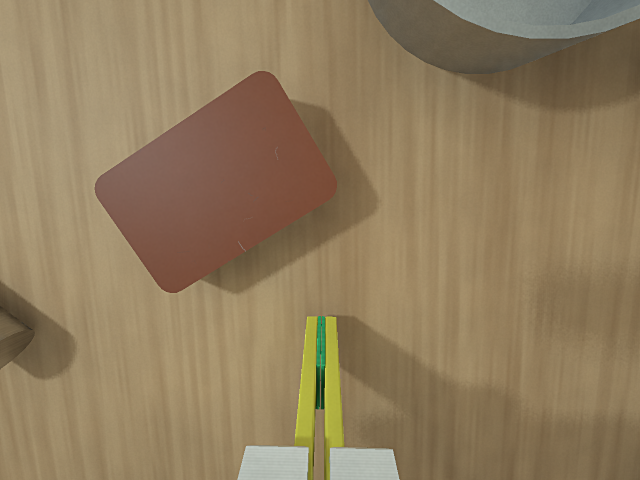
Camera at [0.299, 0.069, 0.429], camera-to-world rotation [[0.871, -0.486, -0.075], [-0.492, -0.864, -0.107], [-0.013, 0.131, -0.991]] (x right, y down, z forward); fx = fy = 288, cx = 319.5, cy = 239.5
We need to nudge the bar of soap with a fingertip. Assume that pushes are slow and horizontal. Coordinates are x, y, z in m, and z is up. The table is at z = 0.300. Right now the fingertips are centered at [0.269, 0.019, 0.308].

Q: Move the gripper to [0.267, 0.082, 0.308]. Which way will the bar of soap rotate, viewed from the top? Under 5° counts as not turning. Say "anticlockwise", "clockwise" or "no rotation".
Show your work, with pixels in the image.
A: The push goes from [321, 335] to [242, 212].
In the image, it goes mostly up.
The center of mass is at [225, 189].
The push's line passes through the center of mass.
Pushing up, through the center of mass, slides it with almost no turn.
Answer: no rotation
